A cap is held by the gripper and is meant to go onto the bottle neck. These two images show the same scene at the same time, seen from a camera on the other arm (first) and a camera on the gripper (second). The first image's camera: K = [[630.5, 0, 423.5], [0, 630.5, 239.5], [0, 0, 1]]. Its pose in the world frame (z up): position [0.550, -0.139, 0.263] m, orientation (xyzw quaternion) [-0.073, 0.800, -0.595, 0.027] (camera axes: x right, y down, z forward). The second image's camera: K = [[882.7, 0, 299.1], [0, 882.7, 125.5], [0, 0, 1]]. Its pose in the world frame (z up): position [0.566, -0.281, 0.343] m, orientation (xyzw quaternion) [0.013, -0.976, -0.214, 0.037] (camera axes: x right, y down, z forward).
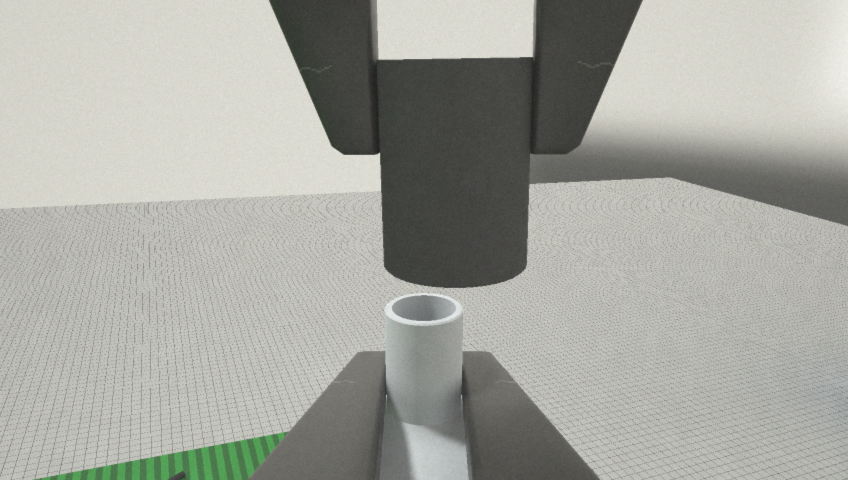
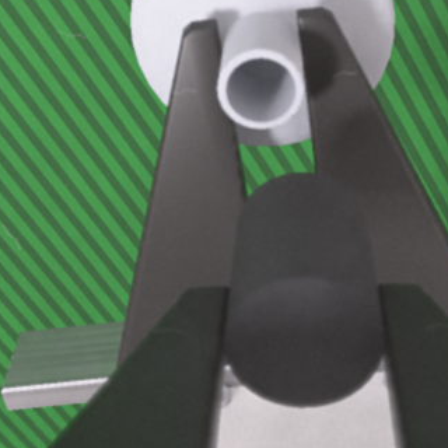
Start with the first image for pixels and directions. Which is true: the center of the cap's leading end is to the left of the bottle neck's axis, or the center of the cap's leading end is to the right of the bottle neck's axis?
Right

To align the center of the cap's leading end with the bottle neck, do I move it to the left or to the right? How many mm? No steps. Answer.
4 mm left

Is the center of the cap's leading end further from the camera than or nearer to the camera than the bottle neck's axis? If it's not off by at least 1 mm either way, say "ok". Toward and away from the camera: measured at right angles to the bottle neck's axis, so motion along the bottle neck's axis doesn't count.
Nearer

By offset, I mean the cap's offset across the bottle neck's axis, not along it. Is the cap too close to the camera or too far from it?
Too close

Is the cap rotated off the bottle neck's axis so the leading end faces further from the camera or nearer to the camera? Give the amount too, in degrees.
1° nearer

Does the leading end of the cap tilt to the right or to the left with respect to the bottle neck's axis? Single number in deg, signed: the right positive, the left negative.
1

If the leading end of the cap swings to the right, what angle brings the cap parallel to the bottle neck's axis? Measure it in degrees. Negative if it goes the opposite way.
-1
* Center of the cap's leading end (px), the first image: [454, 264]
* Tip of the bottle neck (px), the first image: [424, 307]
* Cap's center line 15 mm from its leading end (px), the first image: [454, 147]
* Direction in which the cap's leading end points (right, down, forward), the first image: [0.02, 0.96, 0.28]
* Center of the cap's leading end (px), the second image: [302, 229]
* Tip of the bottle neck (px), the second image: [260, 90]
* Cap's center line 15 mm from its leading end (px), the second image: [303, 291]
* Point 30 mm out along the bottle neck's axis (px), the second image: [257, 193]
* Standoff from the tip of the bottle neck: 13 mm
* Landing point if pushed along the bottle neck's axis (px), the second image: [300, 183]
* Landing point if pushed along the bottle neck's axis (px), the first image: [453, 355]

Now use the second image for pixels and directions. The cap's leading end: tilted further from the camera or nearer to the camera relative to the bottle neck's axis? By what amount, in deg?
1° further

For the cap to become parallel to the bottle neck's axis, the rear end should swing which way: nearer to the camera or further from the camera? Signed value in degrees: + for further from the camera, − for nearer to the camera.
1
